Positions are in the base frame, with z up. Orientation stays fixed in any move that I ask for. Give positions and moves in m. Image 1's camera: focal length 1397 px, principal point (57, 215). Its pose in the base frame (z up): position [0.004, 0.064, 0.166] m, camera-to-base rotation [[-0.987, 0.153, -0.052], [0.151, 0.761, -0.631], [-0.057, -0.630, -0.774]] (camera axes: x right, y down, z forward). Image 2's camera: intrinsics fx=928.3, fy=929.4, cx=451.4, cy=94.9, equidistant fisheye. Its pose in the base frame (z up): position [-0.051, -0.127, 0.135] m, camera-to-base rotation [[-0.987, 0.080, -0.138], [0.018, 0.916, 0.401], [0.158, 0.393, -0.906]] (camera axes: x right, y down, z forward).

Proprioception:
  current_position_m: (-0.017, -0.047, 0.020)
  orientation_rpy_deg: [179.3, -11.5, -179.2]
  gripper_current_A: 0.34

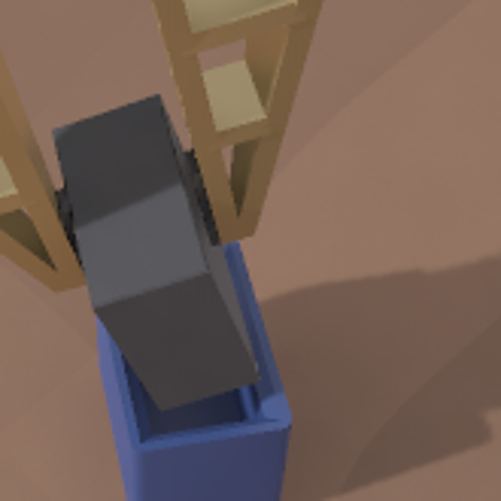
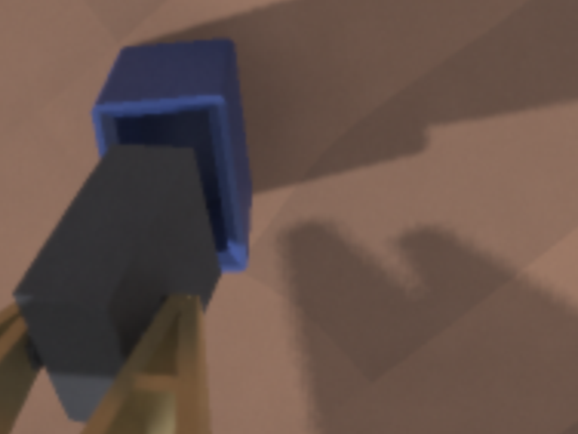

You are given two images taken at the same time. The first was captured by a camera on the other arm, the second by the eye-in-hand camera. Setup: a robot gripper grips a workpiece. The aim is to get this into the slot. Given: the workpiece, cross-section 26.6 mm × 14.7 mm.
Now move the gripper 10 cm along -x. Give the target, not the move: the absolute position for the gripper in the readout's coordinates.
(-0.117, -0.047, 0.020)
